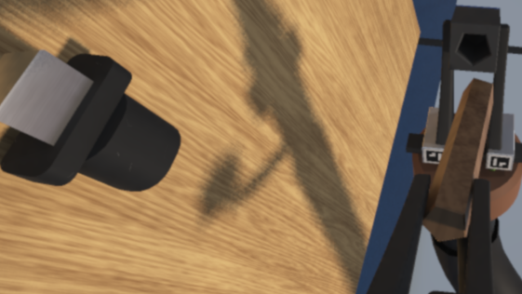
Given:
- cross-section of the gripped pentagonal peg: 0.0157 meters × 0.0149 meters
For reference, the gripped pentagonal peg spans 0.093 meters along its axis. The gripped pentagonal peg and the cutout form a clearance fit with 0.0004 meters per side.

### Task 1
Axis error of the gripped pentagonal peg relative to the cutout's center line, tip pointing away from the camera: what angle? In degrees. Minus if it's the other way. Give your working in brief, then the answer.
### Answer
If it were straight, the gripped pentagonal peg would be seen about 25° from end-on
It's seen about 28° from end-on
Its back end leans 28 - 25 = 3° further from the camera, so its tip points nearer to the camera
=> -3
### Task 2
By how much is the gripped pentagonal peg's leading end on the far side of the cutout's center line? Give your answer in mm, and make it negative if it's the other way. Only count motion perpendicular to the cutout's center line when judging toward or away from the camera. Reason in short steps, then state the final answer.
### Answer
Tip at [479, 91], cutout at [473, 48]
Gap along the axis ≈ 7.3 mm
Pushed straight in, it lands at [480, 85]
Its miss has a component of 36.2 px further from the camera
Scale that way ≈ 1.85 px/mm
Offset = 36.2 / 1.85 = 19.6 mm
=> +19.6
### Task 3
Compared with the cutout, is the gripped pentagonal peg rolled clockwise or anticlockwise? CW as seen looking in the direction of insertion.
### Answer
clockwise
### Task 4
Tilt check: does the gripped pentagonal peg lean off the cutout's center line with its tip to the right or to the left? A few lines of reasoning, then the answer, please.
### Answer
Tip at [479, 91]
50 mm back along its center line: [464, 148]
If it were straight, that would be at [474, 145]
The difference has a component of 9.8 px to the left
At about 2.52 px/mm, that's 9.8 / 2.52 = 3.9 mm
Its back end leans asin(3.9 / 50) = 4° that way, so its tip points to the right
=> right
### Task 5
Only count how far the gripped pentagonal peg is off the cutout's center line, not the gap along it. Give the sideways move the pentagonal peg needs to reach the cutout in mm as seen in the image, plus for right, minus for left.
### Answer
-5.4 mm
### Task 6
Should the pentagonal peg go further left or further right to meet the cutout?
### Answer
left
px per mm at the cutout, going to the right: 2.0
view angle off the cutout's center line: 20°
